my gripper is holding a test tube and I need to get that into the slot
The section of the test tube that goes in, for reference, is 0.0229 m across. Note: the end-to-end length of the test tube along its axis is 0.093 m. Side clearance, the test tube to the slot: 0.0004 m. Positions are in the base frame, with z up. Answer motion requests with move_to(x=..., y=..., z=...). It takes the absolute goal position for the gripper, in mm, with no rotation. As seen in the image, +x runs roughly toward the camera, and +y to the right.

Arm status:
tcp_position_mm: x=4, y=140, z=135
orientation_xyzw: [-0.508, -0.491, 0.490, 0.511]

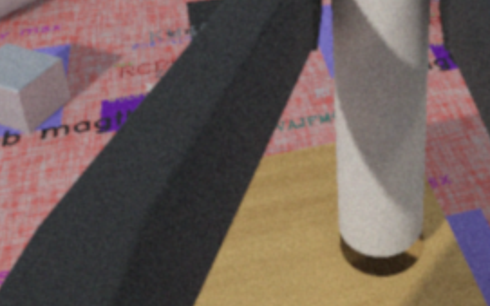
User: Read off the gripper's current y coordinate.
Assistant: 140

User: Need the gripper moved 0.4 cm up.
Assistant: move_to(x=4, y=140, z=139)
